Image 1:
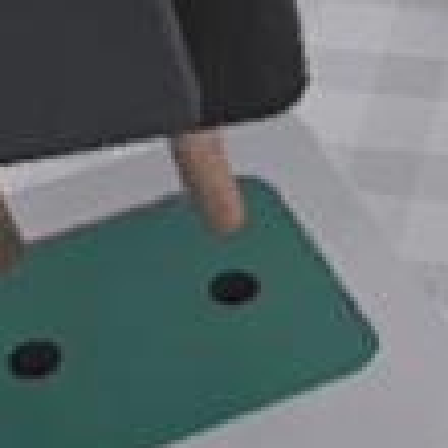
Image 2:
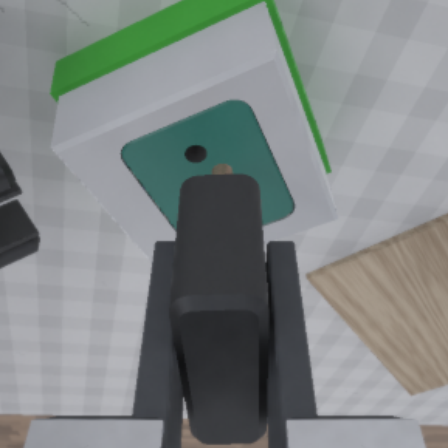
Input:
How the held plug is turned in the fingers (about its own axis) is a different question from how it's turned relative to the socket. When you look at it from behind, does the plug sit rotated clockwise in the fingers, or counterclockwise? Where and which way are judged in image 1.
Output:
counterclockwise

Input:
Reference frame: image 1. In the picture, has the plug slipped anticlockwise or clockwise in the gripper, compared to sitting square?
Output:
anticlockwise

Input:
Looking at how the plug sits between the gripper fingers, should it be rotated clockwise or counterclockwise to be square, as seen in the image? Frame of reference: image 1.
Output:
Clockwise

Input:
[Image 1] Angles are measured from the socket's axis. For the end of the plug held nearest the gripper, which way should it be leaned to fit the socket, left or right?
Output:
right

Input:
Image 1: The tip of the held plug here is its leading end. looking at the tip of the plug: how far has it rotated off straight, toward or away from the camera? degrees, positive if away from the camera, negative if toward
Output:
+3°

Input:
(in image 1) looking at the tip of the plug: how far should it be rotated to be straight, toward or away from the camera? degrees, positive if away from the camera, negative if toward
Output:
-3°

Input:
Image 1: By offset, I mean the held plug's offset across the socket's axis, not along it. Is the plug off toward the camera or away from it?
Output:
away

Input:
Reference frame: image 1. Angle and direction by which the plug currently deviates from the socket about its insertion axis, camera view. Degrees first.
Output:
21° clockwise

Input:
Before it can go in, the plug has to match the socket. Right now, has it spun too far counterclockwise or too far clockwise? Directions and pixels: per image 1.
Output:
clockwise
